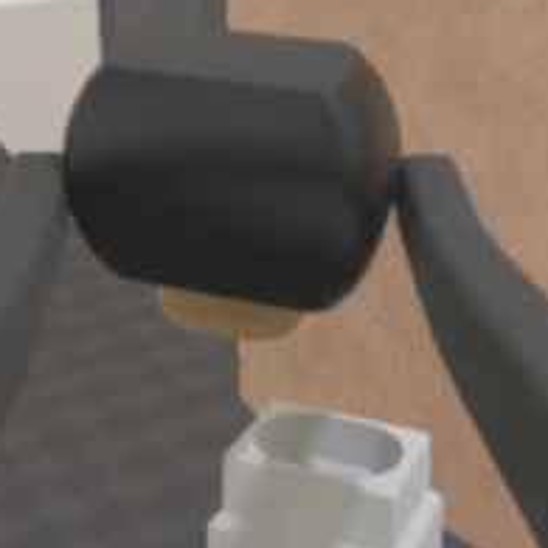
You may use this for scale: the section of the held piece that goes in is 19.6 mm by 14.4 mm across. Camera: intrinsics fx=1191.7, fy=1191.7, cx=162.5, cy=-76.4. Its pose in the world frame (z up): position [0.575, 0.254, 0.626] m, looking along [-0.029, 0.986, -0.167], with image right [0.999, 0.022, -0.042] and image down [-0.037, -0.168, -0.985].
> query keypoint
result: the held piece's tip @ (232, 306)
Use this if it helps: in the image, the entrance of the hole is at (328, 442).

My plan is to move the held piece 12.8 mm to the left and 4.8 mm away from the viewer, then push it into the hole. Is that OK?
No. That move goes the wrong way. Tilt the held piece's back end 11 degrees away from the viewer, pivoting on its tip. Roll it 7 degrees clockwise, as seen from its back end. Shift the held piece 12.8 mm to the right and 4.8 mm away from the viewer. Then push it straight in.
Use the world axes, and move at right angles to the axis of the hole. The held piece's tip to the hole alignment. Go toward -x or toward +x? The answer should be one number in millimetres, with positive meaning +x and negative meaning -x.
13.1
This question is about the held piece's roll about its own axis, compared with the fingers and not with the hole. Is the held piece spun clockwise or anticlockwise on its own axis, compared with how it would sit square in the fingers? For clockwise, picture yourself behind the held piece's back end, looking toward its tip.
clockwise
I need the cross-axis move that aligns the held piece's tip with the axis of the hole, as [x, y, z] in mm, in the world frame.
[13.1, 3.7, -0.9]
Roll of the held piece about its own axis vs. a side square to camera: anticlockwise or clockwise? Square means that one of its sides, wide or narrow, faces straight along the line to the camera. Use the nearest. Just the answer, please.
clockwise
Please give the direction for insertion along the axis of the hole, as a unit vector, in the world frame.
[-0.04, -0.10, -0.99]
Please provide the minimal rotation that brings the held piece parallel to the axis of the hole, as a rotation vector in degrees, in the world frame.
[-11, 0, 0]
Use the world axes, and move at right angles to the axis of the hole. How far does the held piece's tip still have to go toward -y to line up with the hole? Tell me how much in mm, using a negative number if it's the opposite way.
-3.7
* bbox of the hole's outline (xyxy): [254, 411, 404, 477]
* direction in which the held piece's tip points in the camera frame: [0.01, 0.96, 0.26]
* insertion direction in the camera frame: [0.00, 1.00, 0.07]
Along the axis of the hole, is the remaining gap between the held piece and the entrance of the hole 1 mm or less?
no
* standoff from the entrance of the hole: 20.2 mm
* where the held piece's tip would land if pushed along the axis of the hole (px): (231, 455)
